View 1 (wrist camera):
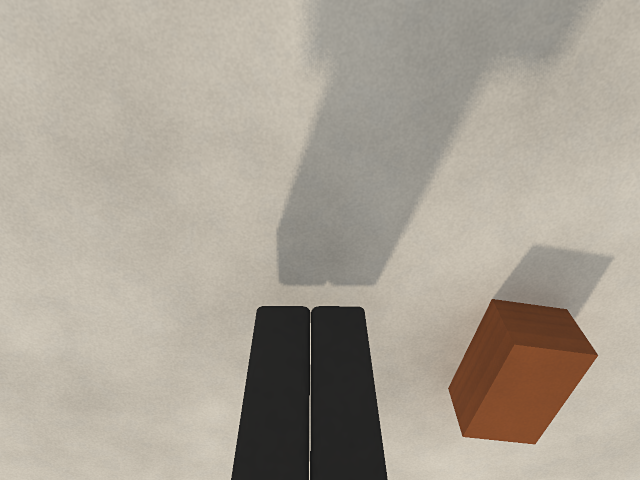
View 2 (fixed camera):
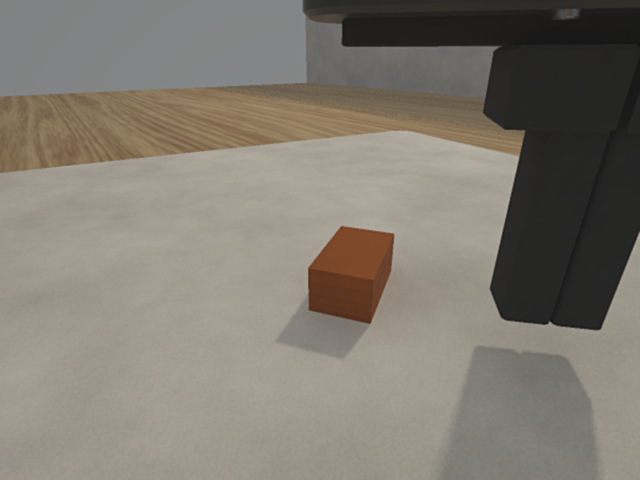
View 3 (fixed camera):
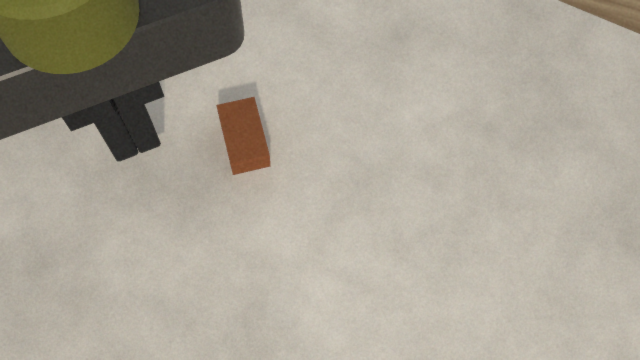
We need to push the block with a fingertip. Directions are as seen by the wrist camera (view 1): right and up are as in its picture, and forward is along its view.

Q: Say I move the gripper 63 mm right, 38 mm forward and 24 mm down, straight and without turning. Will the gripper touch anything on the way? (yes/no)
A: yes
